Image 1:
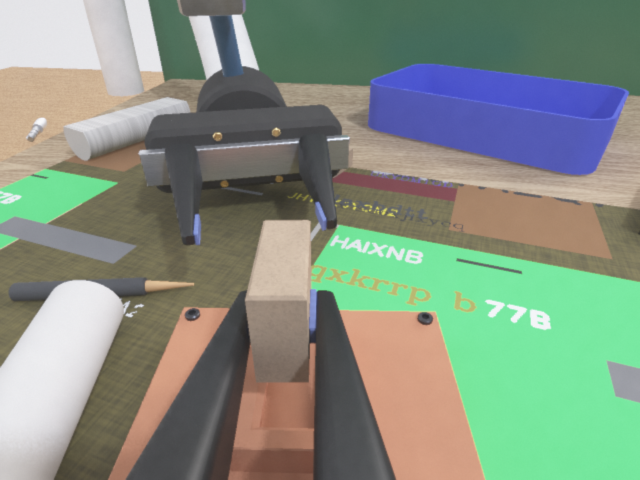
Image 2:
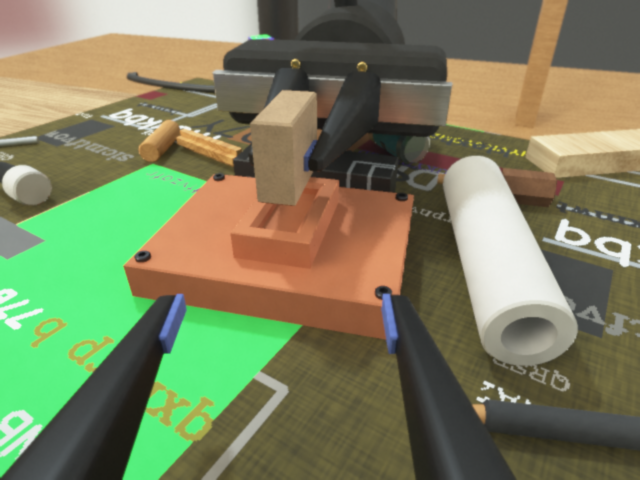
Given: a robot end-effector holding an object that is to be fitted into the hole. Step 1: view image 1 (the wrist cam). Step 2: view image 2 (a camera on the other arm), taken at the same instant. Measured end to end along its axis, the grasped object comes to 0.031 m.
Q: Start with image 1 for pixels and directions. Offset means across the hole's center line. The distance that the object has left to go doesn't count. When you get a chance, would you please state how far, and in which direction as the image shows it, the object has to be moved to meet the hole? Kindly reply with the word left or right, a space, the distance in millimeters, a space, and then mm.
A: right 1.0 mm
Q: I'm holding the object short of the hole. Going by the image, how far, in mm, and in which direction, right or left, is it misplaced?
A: 1.0 mm, left
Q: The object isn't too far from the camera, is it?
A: Yes, it is.
